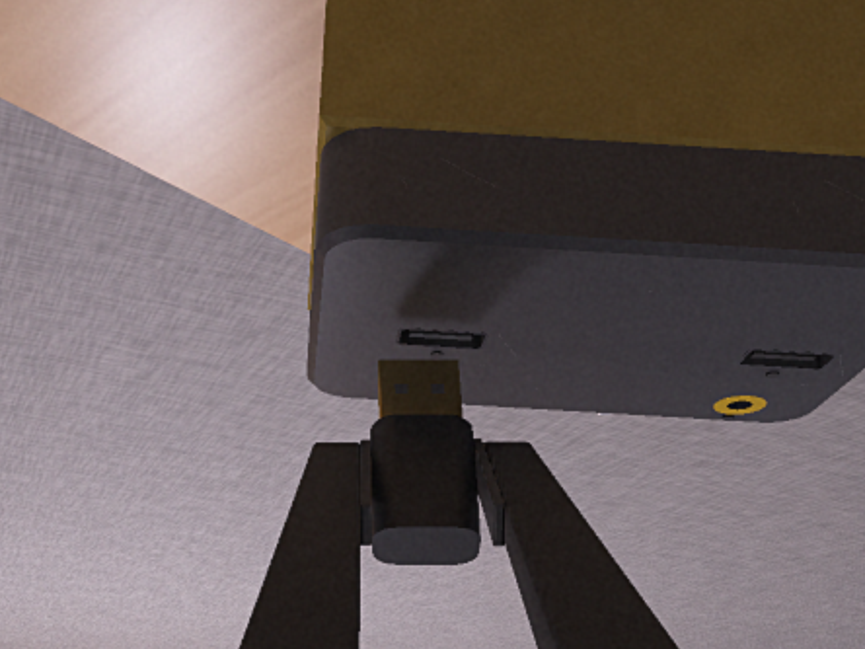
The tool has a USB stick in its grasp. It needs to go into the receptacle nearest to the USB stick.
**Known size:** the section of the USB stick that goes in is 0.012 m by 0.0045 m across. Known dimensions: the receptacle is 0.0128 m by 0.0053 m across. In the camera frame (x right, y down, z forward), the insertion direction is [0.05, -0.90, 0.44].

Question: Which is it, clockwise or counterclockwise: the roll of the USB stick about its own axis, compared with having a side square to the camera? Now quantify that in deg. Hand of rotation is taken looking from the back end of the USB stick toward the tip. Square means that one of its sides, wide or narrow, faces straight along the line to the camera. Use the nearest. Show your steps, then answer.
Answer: Across its tip, its midline runs from (377, 367) to (457, 367)
Square to the camera, that would run from (378, 369) to (457, 365)
So it's rolled about 3° clockwise
Final answer: 3° clockwise

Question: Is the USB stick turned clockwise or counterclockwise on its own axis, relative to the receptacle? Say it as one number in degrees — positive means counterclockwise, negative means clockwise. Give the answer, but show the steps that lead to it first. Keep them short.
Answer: Across its tip, its midline runs from (377, 367) to (457, 367)
Matched to the receptacle, that would run from (378, 365) to (457, 369)
So it's rolled about 5° counterclockwise
Final answer: +5

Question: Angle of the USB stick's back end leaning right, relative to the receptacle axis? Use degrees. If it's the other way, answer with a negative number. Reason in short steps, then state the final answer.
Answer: Tip at (417, 367)
30 mm back along its center line: (425, 545)
If it were straight, that would be at (415, 565)
The difference has a component of 10.4 px right
At about 7.38 px/mm, that's 10.4 / 7.38 = 1.4 mm
Its back end leans asin(1.4 / 30) = 3° that way, so its tip points left
Final answer: +3

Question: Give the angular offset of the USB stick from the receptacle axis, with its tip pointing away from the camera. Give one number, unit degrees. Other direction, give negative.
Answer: +14

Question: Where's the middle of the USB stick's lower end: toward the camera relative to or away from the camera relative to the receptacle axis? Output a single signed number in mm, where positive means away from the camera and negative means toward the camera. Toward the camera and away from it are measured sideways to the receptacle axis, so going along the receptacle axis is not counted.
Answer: -0.5
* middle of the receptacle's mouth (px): (441, 338)
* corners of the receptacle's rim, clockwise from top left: (401, 329), (486, 334), (480, 348), (398, 343)
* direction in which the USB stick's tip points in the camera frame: [0.03, -0.76, 0.65]
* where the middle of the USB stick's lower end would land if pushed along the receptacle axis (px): (418, 337)
